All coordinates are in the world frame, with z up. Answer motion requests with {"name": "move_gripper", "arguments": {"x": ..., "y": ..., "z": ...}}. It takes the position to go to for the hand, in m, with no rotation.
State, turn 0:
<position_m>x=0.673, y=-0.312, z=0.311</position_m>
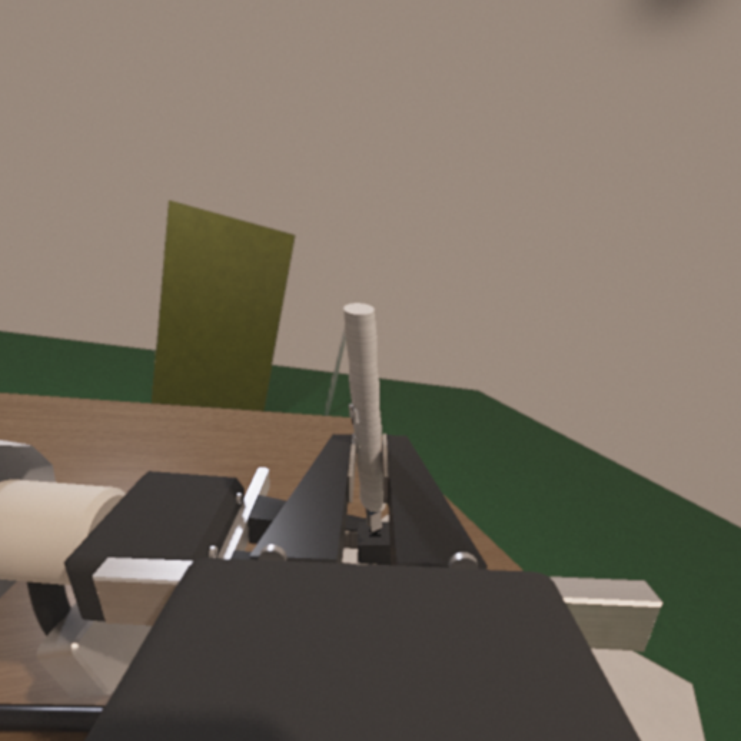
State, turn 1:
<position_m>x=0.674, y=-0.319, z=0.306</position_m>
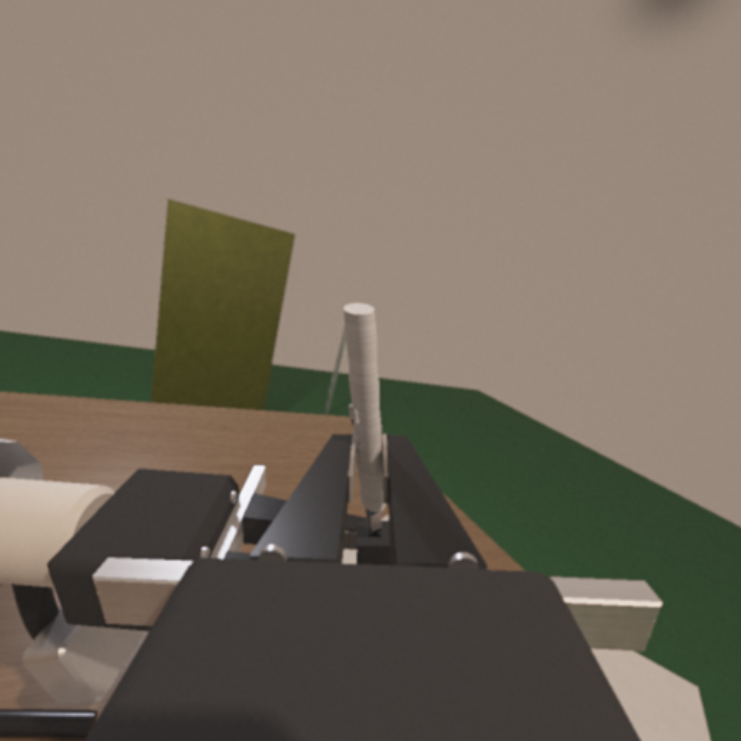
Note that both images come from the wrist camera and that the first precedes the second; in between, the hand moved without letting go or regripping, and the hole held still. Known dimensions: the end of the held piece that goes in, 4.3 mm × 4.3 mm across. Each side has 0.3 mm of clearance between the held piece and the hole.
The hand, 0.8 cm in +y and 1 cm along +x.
{"name": "move_gripper", "arguments": {"x": 0.684, "y": -0.311, "z": 0.306}}
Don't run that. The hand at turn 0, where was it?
x=0.673, y=-0.312, z=0.311
